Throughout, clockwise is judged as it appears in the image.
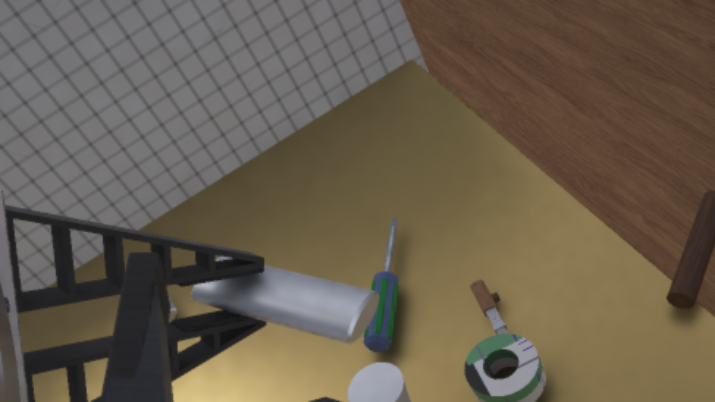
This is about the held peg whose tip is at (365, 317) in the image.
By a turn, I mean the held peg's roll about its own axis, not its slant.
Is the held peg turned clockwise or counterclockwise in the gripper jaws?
counterclockwise

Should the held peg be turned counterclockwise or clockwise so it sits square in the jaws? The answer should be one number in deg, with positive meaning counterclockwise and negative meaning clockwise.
-23
